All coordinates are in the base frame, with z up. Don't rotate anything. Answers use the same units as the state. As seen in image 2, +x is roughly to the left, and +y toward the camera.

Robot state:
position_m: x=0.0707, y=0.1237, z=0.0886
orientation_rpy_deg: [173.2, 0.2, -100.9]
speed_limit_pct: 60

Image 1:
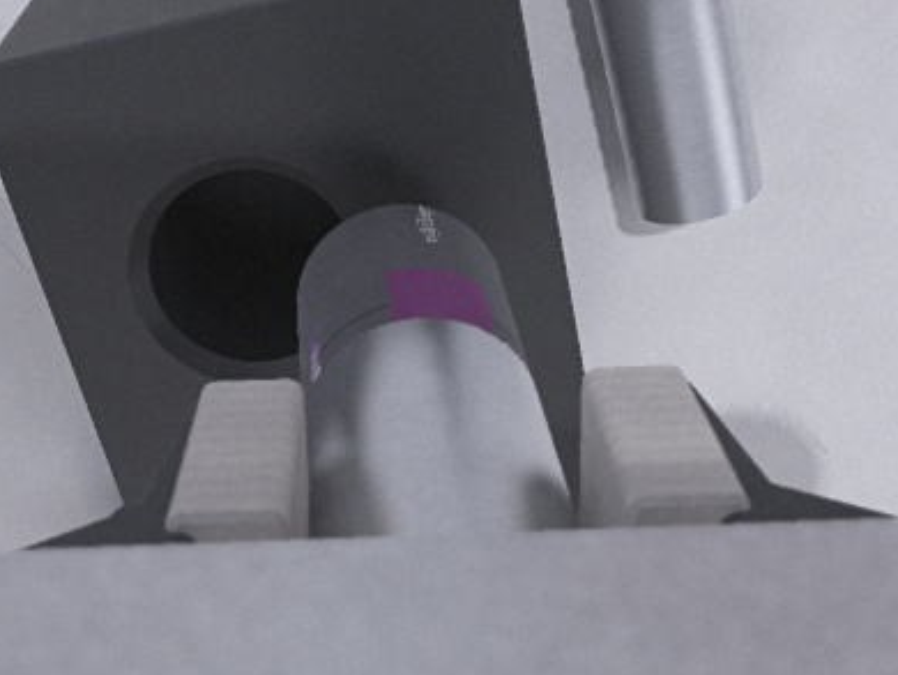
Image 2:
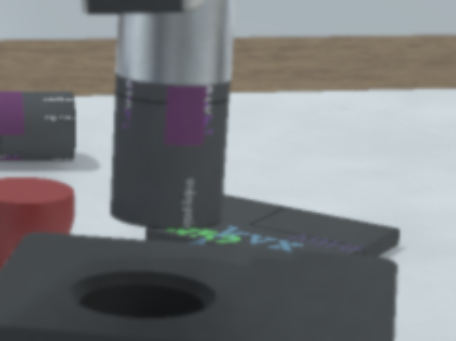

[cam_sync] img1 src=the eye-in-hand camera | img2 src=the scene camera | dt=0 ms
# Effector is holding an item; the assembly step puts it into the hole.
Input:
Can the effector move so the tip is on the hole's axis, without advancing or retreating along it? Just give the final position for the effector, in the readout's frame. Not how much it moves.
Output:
x=0.0726, y=0.1396, z=0.0886
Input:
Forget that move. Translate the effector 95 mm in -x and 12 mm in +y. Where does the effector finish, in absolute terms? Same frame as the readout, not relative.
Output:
x=-0.0243, y=0.1357, z=0.0886
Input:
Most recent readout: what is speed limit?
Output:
60%
